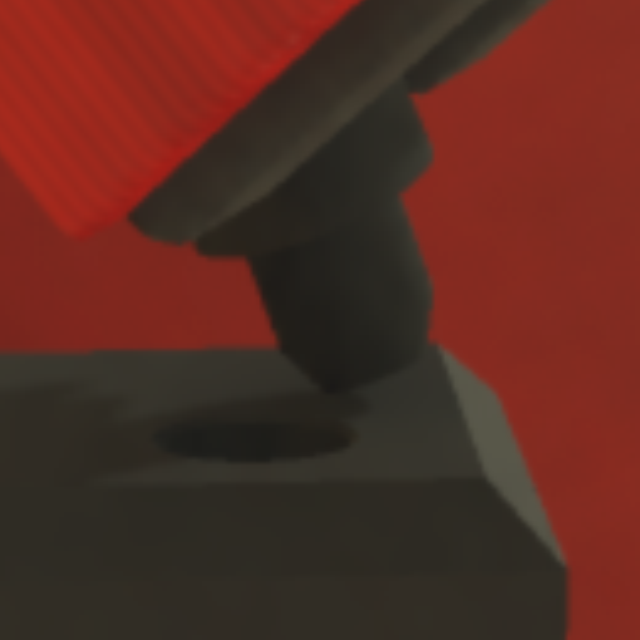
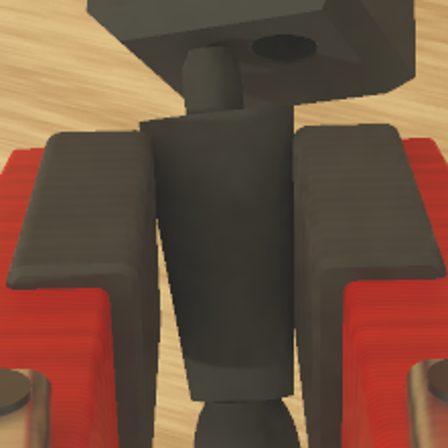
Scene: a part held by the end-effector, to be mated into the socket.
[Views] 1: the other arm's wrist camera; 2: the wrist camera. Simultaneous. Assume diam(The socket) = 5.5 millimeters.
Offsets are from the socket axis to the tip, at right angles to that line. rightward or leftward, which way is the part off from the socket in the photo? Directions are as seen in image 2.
leftward
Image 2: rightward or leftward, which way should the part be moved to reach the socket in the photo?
rightward
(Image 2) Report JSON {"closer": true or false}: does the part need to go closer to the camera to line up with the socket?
{"closer": false}
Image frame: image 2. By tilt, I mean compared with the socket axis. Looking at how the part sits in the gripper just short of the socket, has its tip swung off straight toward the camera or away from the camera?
Its tip has swung 19° toward the camera.
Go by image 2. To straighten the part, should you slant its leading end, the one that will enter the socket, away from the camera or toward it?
away
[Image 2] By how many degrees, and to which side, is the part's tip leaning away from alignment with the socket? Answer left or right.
6 degrees, left
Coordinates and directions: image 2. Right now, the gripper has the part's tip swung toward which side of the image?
Left
